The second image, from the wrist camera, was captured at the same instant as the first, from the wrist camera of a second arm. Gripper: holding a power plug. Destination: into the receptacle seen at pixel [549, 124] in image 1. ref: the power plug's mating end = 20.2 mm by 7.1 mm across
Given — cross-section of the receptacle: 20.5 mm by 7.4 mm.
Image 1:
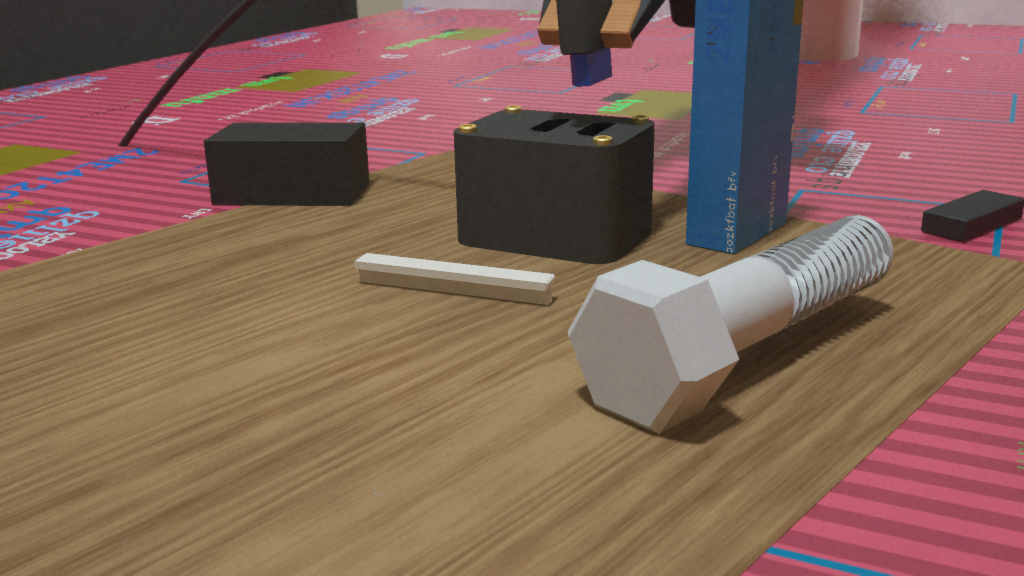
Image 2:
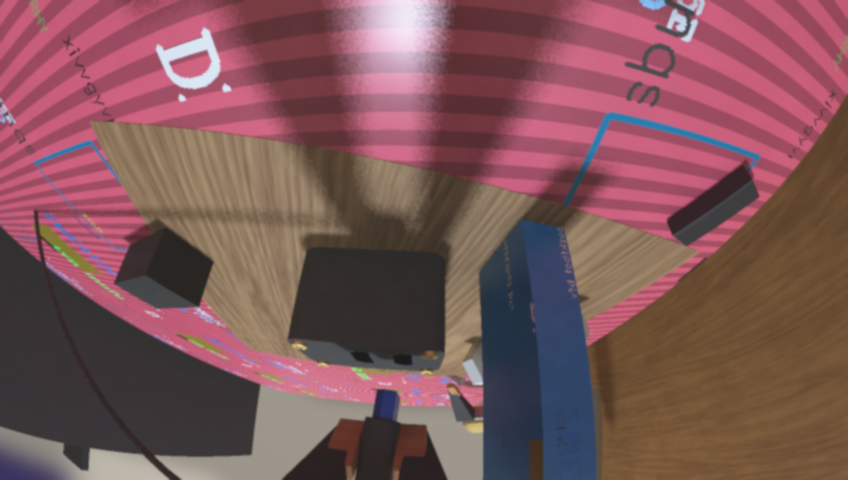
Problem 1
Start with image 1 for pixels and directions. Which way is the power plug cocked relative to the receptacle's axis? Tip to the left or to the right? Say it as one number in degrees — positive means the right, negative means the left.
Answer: 5

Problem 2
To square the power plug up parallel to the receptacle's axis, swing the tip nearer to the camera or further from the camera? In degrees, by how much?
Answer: 3° further

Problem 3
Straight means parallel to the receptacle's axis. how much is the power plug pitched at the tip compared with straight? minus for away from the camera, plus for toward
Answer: +3°

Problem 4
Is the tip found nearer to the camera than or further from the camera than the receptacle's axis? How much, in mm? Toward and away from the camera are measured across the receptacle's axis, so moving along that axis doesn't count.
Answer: 0.7 mm further

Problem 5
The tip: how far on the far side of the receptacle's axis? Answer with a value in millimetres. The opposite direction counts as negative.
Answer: 0.7

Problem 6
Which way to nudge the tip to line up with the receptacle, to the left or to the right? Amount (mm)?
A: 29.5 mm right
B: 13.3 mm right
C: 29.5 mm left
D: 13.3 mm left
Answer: D

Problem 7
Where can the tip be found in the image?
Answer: (591, 81)

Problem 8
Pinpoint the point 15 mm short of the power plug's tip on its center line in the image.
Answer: (587, 34)

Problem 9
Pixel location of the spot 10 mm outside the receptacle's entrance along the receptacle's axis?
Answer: (549, 94)

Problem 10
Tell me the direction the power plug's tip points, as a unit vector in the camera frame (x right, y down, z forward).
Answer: [0.10, 0.95, 0.31]

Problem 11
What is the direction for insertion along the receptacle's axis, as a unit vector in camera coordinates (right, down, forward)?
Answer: [0.02, 0.93, 0.36]

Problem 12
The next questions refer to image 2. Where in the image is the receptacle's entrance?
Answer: (362, 357)

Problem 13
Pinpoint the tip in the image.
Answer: (389, 392)

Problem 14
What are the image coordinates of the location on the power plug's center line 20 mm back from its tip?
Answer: (380, 446)

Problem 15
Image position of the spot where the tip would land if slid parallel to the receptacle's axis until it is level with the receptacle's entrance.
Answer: (391, 356)

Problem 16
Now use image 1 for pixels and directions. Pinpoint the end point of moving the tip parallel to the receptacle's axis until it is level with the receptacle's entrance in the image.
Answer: (590, 124)

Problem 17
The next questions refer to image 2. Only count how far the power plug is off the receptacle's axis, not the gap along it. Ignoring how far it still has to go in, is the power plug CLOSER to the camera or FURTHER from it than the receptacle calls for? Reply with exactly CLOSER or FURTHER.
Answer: CLOSER

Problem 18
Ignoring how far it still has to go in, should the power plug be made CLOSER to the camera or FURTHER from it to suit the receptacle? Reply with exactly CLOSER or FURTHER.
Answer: FURTHER
